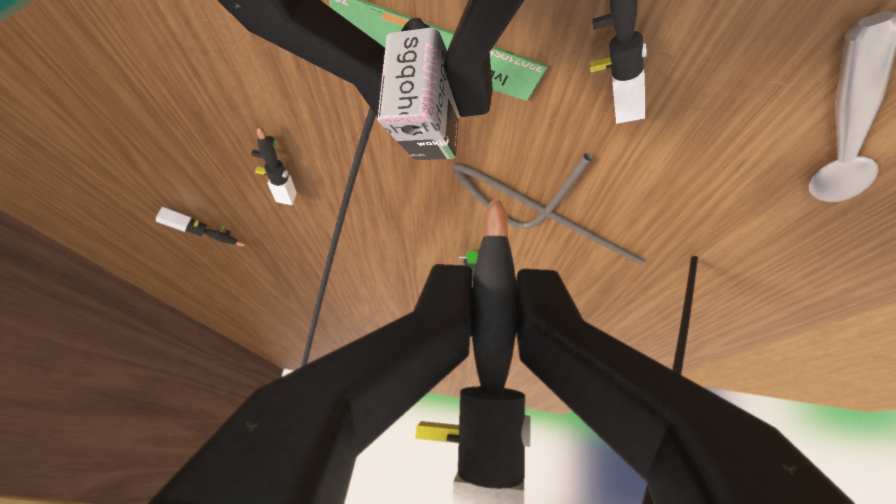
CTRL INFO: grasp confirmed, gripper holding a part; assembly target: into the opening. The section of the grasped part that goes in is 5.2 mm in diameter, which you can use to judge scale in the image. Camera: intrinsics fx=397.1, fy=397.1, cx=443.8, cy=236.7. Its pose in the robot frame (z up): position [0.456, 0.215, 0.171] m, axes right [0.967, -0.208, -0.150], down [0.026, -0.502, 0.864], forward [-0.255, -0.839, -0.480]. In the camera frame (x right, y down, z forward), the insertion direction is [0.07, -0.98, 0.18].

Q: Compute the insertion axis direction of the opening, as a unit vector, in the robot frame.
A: [0.00, 0.33, -0.94]
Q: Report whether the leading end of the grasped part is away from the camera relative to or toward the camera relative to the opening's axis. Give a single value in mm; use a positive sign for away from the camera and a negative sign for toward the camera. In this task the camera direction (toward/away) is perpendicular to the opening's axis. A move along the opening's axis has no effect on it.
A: -11.5
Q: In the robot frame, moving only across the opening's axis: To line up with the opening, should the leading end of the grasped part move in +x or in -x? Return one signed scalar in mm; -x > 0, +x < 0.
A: 22.7
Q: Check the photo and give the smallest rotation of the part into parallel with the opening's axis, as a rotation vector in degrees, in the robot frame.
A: [-1, -2, -1]
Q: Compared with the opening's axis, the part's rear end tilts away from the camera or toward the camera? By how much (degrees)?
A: 0 deg
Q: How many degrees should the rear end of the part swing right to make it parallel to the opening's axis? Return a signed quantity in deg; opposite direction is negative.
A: -2
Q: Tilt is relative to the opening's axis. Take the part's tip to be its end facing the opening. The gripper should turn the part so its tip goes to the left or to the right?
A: So the tip goes to the right.
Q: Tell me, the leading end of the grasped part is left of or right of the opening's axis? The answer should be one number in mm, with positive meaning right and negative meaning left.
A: 20.5
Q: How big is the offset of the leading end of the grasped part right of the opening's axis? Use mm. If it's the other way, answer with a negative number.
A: 20.5
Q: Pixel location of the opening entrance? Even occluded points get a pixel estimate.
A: (412, 130)
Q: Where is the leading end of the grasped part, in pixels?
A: (496, 201)
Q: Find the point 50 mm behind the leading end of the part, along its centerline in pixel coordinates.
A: (491, 453)
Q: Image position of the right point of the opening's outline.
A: (424, 131)
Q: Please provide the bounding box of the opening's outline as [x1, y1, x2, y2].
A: [401, 124, 424, 135]
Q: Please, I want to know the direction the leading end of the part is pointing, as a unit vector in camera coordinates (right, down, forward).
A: [0.04, -0.98, 0.17]
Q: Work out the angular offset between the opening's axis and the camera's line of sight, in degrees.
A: 65 deg
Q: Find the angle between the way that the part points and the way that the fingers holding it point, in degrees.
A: 52 deg
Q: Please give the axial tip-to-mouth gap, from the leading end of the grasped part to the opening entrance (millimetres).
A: 20.3 mm
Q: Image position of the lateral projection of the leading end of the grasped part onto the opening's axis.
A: (405, 208)
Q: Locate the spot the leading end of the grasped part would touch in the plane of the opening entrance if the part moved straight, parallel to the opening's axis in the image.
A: (500, 114)
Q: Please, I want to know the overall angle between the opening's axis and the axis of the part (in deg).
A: 2 deg
